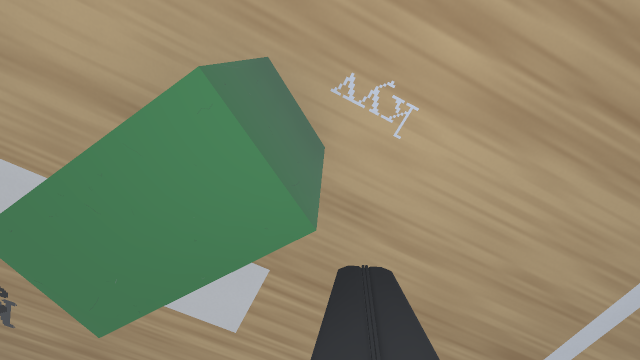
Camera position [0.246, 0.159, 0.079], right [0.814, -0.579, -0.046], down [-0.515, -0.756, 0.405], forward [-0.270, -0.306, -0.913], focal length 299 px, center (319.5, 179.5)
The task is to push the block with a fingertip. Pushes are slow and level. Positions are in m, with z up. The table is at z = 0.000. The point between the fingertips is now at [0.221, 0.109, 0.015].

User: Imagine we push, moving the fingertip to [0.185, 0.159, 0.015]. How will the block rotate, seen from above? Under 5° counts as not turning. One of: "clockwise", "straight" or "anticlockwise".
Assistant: clockwise

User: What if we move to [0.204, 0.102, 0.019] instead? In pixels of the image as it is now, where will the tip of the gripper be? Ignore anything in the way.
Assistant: [327, 323]

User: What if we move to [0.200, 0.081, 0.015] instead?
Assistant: [354, 357]
